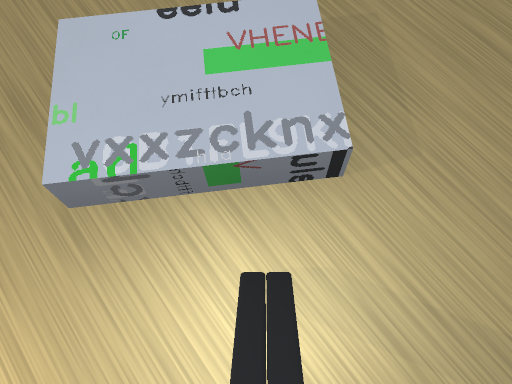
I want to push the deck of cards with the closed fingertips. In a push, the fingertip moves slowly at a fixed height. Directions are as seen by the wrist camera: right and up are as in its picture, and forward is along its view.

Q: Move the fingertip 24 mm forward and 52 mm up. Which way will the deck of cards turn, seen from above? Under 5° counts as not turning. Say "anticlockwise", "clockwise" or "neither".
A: anticlockwise

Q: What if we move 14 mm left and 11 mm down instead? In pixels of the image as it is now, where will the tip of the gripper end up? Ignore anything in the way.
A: [215, 323]
